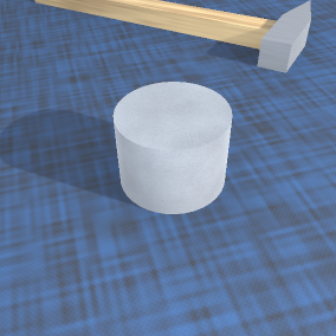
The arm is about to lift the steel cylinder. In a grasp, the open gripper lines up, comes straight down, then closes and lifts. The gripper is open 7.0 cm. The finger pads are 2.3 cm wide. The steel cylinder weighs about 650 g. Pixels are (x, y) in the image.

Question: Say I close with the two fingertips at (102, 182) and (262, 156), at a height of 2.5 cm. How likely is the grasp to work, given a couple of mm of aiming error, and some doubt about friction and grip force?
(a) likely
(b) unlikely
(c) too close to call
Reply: c
